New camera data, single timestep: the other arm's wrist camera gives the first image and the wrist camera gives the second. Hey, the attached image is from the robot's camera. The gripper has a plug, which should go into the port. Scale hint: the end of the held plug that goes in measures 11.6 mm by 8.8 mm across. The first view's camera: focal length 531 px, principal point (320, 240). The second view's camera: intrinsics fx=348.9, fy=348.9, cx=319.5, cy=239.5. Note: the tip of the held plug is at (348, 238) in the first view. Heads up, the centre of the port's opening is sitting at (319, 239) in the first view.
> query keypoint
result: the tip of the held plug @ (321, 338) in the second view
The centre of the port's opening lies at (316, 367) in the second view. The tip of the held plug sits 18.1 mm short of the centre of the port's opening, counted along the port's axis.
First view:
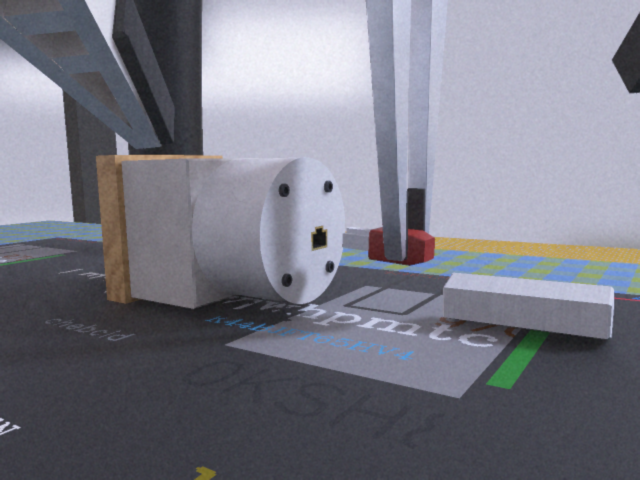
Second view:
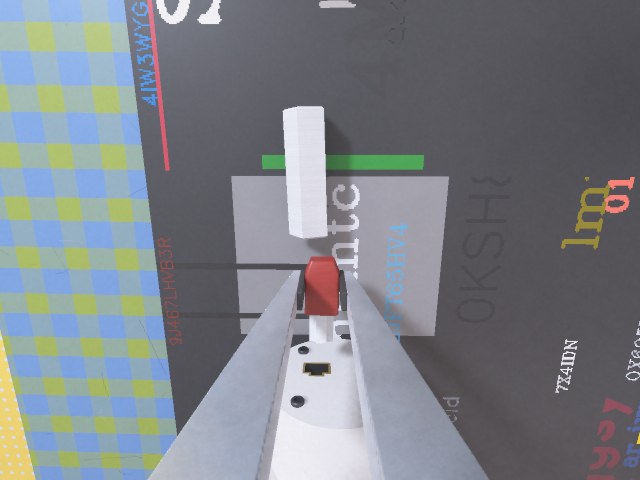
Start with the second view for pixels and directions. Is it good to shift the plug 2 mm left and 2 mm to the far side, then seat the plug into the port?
Not yet. Swing the plug's back end 3 degrees to the near side, pivoting on its leading end. Then make that move, and guide it straight in.
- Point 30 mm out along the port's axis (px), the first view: (372, 243)
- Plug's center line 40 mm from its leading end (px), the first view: (427, 249)
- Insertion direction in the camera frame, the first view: [-0.83, -0.06, 0.55]
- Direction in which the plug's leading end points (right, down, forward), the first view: [-0.83, -0.12, 0.55]
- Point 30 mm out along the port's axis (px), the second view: (317, 315)
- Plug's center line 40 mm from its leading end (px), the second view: (322, 261)
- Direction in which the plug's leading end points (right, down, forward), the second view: [-0.02, 0.98, 0.19]
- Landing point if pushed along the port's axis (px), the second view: (320, 370)
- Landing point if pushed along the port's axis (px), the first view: (317, 236)
